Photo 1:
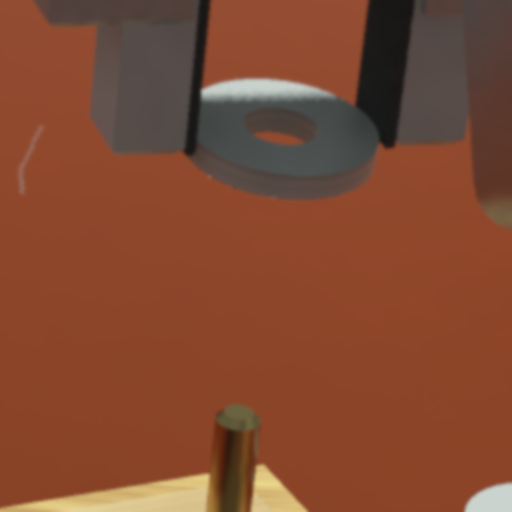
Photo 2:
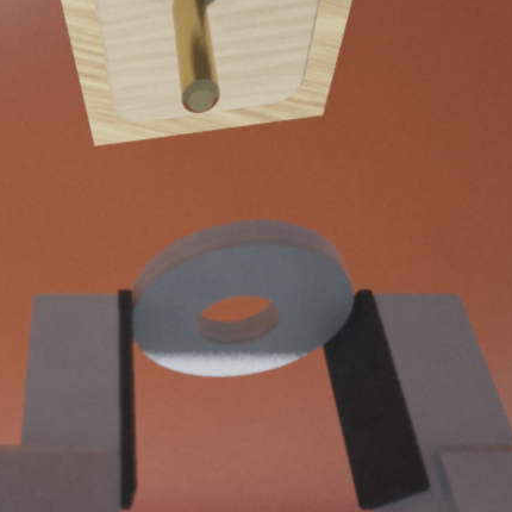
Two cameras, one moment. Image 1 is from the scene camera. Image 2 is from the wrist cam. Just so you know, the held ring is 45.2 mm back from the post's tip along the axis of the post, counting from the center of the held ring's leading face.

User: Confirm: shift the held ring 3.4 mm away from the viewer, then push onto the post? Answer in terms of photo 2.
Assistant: Not yet. Swing the held ring's back end 7 degrees away from the viewer, pivoting on its leading end. Then make that move, and push it straight on.
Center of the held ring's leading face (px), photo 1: [276, 150]
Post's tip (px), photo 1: [239, 412]
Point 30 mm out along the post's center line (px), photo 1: [258, 235]
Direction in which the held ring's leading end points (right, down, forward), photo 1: [-0.09, 0.88, 0.47]
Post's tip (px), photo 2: [201, 101]
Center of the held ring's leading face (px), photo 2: [233, 297]
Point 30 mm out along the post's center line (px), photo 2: [217, 228]
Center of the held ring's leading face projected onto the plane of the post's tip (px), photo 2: [203, 83]
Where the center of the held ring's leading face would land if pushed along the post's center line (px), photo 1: [247, 423]
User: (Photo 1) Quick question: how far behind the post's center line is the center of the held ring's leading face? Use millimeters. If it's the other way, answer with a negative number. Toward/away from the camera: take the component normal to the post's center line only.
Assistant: -3.3
